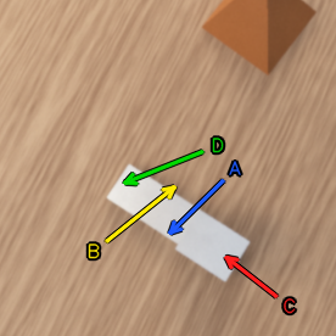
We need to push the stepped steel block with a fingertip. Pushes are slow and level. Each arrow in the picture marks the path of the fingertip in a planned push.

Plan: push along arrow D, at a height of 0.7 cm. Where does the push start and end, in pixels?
From (202, 151) to (125, 182)

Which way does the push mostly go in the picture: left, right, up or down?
left

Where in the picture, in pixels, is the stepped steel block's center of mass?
(195, 231)

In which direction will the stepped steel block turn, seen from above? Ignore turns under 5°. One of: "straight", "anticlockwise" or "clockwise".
anticlockwise
